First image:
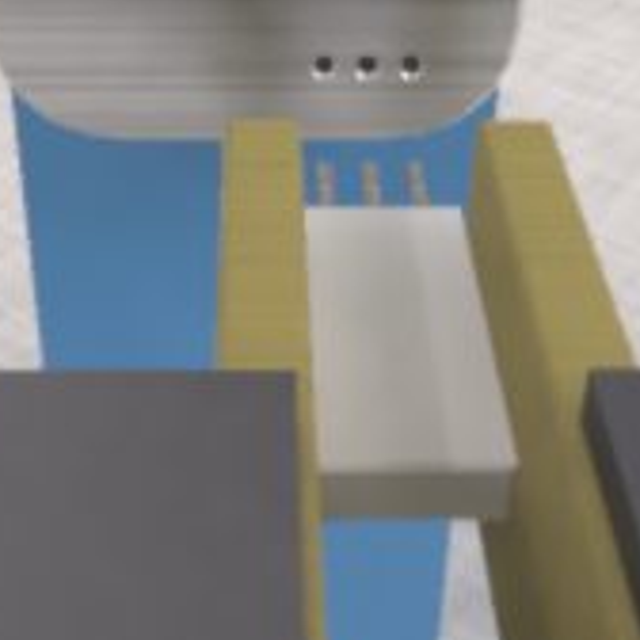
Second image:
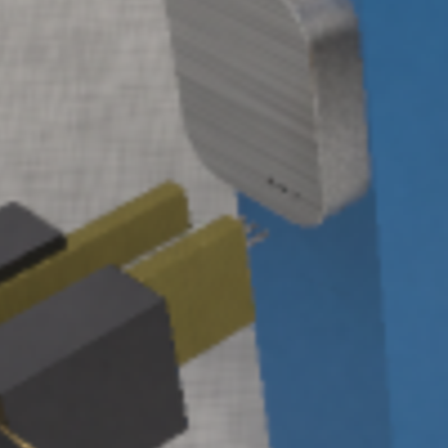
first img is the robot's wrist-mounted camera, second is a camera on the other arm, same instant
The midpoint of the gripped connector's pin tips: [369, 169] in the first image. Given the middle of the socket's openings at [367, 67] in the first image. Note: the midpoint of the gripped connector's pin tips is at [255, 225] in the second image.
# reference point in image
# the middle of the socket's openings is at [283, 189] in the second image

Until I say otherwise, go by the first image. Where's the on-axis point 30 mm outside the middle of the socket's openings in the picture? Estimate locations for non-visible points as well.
[403, 315]
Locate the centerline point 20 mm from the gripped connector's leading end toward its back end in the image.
[392, 347]
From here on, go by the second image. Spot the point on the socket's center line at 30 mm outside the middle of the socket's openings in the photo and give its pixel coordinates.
[162, 257]
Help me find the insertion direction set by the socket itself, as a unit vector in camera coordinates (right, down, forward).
[0.68, -0.52, 0.52]
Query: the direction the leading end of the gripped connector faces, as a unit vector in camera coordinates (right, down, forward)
[0.68, -0.52, 0.52]
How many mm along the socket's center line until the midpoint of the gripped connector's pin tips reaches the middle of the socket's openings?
7.6 mm
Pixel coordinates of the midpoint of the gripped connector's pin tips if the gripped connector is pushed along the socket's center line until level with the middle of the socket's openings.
[284, 208]
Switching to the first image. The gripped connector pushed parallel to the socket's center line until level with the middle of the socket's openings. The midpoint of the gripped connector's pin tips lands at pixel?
[362, 116]
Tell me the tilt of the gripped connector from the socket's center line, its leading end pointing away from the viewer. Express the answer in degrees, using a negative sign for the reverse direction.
0
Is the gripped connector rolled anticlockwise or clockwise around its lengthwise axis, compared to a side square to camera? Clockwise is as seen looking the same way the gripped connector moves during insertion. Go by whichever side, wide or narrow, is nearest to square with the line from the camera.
Clockwise
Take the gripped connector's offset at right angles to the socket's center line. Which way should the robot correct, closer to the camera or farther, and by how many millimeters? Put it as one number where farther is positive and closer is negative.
-4.6 mm
